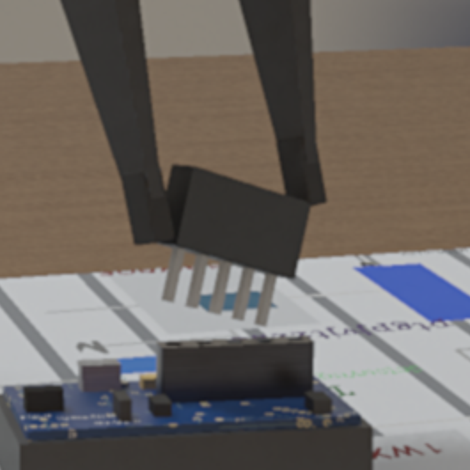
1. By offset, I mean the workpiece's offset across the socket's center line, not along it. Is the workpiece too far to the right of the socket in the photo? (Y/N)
N

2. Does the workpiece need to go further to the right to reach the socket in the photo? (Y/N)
Y

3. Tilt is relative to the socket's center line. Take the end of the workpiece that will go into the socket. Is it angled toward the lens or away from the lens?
Toward the lens

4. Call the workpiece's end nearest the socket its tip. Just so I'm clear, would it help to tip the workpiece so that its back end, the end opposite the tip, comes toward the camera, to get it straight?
Yes

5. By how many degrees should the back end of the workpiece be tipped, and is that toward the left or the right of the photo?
12°, toward the left.

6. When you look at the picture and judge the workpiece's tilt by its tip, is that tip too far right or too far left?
The tip is too far left.
